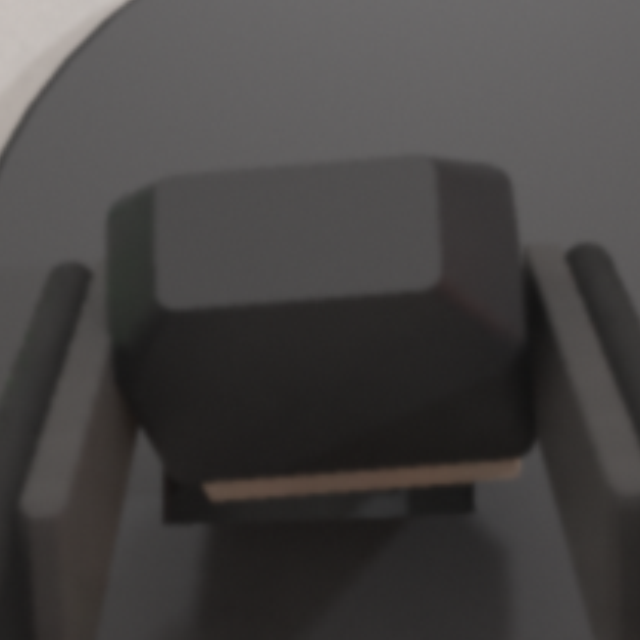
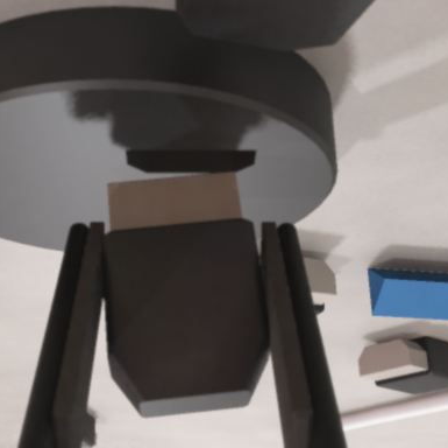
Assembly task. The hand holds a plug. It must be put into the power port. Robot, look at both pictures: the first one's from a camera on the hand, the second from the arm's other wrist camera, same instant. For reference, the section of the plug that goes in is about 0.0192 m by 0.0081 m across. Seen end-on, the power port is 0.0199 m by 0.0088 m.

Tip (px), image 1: (362,428)
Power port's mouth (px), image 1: (317,455)
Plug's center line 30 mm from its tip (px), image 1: (301,245)
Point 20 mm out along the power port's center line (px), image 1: (309,318)
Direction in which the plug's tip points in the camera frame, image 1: [0.10, 0.40, 0.91]
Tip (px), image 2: (171,189)
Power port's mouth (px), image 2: (190,162)
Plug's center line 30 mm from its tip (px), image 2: (193,390)
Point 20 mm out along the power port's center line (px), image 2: (191,290)
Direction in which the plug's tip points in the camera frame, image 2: [-0.10, -0.79, 0.60]
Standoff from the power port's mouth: 0.0046 m
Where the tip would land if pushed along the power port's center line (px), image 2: (171,161)
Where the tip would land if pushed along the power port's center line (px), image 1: (362,457)

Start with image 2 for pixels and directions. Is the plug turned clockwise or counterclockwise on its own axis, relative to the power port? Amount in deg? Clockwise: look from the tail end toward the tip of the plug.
0 degrees

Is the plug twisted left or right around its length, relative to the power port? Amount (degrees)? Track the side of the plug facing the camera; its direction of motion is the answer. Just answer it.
0 degrees

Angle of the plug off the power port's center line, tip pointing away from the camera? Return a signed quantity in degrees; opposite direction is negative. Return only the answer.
5

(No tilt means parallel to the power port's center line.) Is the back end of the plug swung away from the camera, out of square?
No

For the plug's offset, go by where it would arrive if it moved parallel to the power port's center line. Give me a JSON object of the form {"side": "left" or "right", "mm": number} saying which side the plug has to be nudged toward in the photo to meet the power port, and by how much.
{"side": "right", "mm": 2.9}

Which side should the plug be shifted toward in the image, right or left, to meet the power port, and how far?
Right, 2.9 mm

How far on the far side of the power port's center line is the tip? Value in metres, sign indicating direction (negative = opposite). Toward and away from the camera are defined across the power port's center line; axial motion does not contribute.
-0.0003

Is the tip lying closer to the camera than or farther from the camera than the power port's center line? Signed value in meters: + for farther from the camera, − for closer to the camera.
-0.0003
